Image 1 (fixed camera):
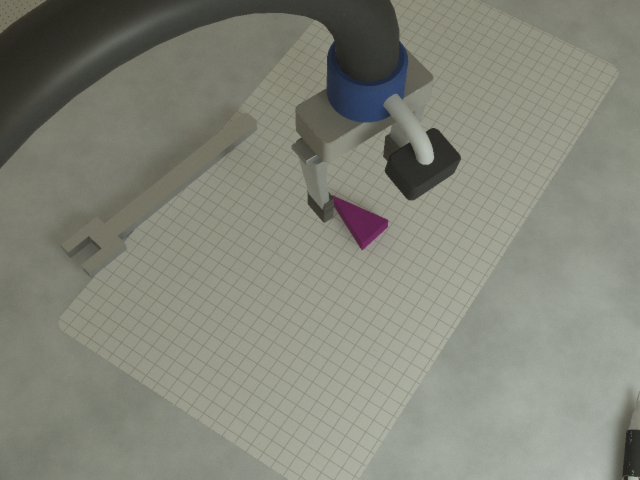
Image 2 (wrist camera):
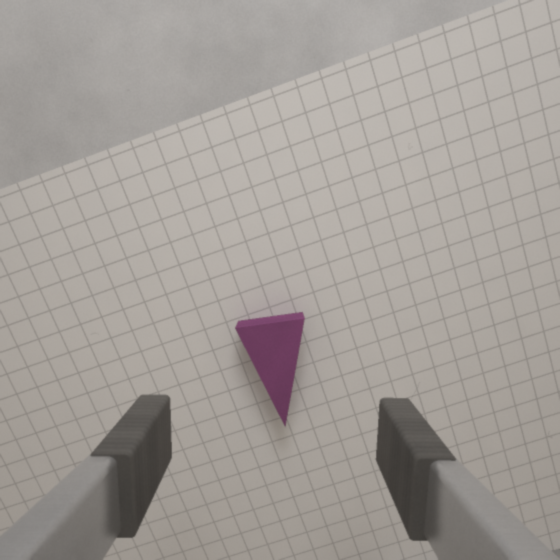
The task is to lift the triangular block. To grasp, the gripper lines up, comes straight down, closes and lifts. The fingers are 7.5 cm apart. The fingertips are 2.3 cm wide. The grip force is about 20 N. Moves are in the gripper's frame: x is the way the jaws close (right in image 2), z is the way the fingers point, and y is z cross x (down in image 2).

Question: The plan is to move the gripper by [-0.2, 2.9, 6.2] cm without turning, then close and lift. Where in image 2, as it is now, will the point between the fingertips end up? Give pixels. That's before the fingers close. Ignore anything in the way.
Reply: [272, 411]

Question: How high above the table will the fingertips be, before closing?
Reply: 0.5 cm

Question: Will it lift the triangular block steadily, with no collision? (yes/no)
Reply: yes

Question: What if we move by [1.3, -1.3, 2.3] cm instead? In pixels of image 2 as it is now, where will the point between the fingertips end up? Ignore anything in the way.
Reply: [306, 369]

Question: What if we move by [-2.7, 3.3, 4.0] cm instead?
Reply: [221, 441]

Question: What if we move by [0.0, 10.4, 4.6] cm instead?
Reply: [272, 555]
